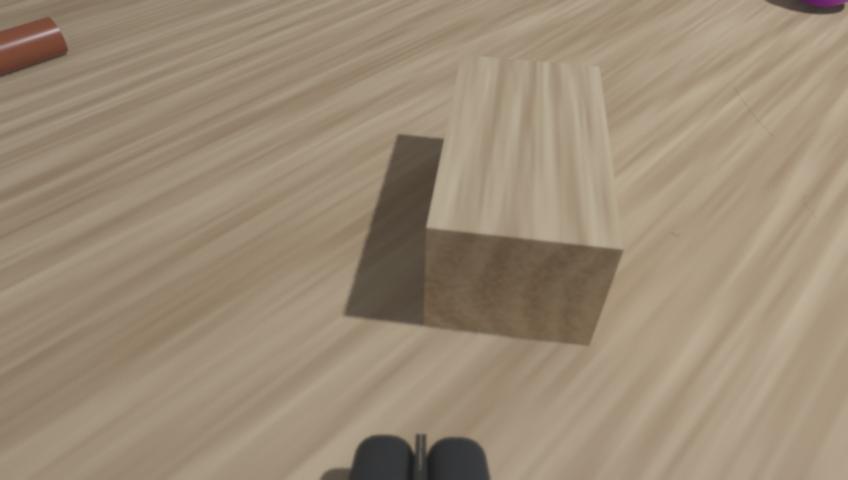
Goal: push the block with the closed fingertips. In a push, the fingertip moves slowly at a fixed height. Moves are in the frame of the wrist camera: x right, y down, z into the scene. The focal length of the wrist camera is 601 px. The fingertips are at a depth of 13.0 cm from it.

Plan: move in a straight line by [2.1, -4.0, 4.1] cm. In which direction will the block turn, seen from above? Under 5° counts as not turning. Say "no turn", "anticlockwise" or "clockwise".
no turn

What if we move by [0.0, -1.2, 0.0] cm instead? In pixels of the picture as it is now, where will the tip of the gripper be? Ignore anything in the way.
[420, 400]
